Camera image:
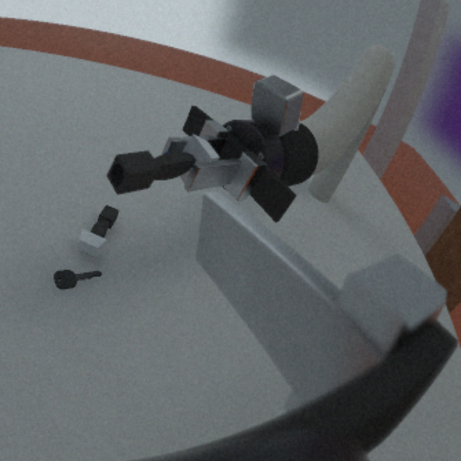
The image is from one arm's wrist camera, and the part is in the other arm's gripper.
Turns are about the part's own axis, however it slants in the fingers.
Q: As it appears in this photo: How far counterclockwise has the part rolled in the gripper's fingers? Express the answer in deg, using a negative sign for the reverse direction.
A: -11
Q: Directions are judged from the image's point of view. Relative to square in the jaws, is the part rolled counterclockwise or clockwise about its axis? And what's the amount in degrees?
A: Clockwise, 11 degrees
